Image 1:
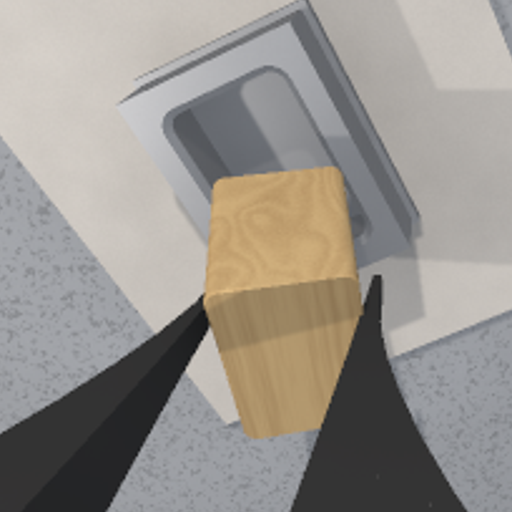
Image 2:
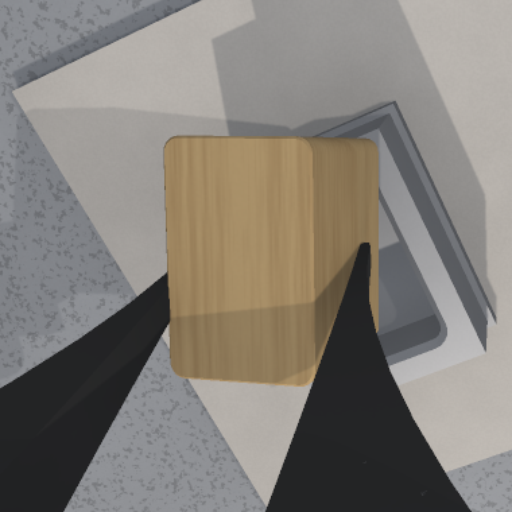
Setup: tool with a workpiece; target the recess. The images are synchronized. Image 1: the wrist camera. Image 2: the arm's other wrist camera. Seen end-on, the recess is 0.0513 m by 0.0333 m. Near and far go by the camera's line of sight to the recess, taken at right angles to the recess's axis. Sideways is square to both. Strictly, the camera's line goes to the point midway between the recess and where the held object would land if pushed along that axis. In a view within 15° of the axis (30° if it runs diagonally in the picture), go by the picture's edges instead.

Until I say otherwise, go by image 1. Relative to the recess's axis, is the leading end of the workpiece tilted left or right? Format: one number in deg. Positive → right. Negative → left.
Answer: -13.9
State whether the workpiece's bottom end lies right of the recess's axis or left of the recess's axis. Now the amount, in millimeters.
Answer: 12 mm right
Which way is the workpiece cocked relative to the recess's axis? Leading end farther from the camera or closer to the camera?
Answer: closer
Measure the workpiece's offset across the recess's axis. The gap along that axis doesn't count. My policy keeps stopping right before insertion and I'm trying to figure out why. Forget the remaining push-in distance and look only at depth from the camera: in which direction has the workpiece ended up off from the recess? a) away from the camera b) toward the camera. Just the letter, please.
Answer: a
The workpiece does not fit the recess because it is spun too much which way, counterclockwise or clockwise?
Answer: clockwise
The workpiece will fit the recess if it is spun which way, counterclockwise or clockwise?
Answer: counterclockwise
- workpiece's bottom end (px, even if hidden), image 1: [291, 248]
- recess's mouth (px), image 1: [271, 180]
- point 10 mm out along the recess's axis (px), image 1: [264, 195]
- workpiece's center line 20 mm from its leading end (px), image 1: [294, 299]
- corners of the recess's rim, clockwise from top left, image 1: [163, 121], [276, 68], [370, 234], [267, 278]
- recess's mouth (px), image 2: [349, 279]
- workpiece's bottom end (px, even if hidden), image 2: [318, 237]
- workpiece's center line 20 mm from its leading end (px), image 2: [284, 247]
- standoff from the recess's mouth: 10 mm
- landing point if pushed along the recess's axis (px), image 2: [327, 224]
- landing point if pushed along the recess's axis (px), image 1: [297, 232]
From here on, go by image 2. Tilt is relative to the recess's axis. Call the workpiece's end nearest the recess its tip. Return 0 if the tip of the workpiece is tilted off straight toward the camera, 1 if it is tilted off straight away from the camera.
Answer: 1
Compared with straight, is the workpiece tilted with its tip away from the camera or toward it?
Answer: It's tilted with its tip away from the camera.
